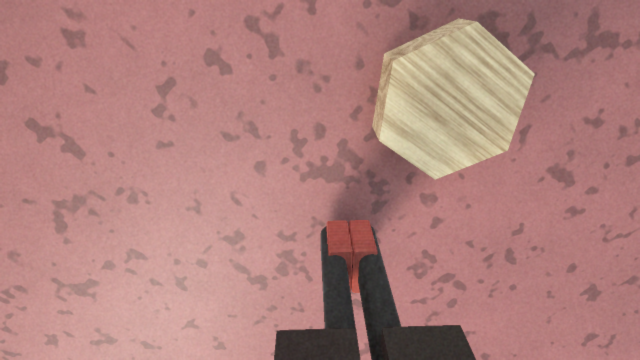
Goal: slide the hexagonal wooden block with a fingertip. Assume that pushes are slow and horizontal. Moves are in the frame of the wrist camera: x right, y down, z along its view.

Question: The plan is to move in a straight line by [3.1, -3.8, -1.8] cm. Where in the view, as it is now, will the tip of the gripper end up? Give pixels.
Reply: [454, 124]

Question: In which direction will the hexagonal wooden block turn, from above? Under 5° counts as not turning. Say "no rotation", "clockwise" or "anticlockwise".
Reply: anticlockwise
